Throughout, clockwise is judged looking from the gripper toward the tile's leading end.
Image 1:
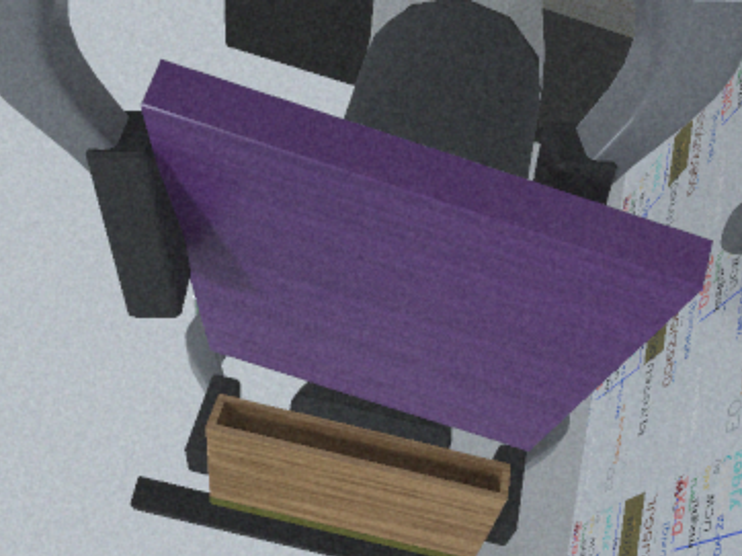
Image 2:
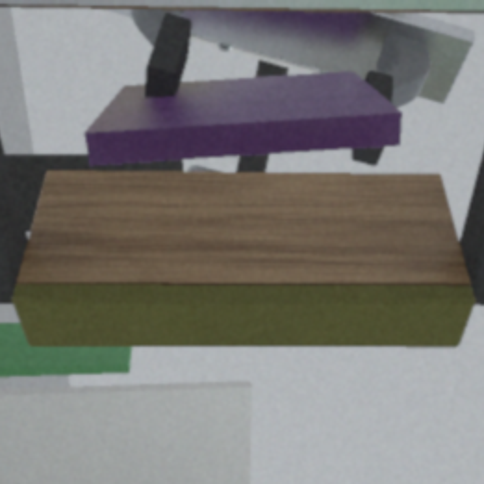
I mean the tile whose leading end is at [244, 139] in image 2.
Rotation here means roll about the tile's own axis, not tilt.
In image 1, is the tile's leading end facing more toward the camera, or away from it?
Away

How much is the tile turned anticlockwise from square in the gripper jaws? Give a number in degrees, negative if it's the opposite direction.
-16.6

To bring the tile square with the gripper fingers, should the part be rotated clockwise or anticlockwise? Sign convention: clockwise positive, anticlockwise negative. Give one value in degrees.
-16.6
